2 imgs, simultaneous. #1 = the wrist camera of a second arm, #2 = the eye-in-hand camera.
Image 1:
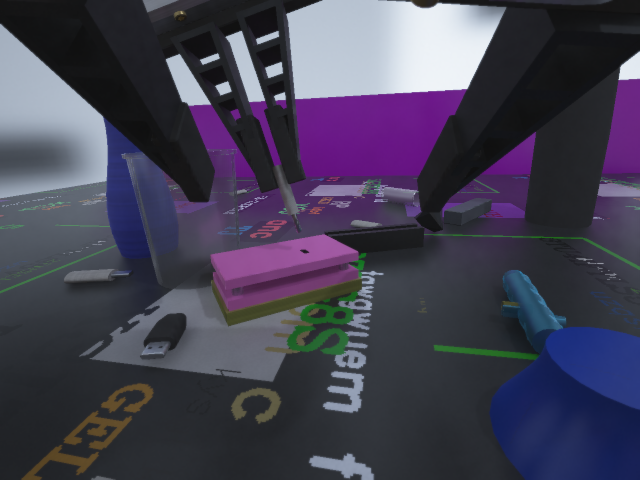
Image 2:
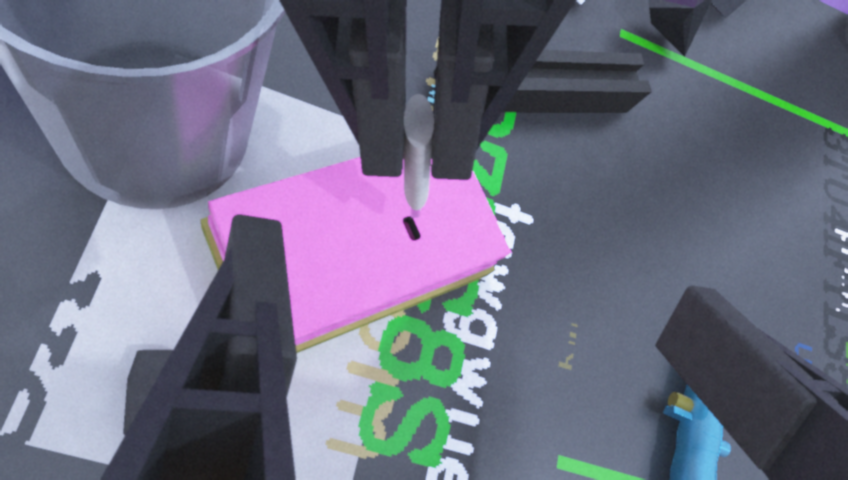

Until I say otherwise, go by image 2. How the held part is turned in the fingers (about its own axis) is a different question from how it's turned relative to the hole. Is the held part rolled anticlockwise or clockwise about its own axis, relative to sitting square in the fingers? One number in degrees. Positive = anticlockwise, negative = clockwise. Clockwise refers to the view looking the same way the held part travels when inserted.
3
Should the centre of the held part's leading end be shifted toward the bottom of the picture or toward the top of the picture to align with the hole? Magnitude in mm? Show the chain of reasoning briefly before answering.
Bottom at [415, 207], hole at [411, 228]
Gap along the axis ≈ 9.7 mm
Pushed straight in, it lands at [403, 221]
Its miss has a component of 6.0 px toward the top of the picture
Scale that way ≈ 3.87 px/mm
Offset = 6.0 / 3.87 = 1.6 mm
Answer: Down, 1.6 mm
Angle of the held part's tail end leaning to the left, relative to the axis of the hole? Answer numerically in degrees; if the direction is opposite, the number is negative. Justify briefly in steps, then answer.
Bottom at [415, 207]
30 mm back along its center line: [418, 131]
If it were straight, that would be at [461, 151]
The difference has a component of 40.8 px to the left
At about 5.09 px/mm, that's 40.8 / 5.09 = 8.0 mm
Its tail end leans asin(8.0 / 30) = 15° that way, so its bottom points to the right
Answer: 15
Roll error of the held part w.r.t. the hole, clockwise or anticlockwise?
Clockwise
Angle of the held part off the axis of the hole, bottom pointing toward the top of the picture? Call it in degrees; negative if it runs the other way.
-7
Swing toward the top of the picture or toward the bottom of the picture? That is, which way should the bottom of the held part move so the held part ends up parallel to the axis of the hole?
Up
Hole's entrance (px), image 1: [304, 251]
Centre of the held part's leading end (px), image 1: [299, 232]
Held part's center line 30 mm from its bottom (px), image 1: [280, 173]
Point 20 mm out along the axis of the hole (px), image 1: [302, 212]
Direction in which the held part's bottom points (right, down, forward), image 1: [0.30, 0.94, 0.18]
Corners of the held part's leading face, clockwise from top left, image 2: [410, 196], [420, 196], [420, 218], [410, 218]
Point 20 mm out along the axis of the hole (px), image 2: [437, 198]
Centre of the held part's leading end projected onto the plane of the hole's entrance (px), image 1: [300, 250]
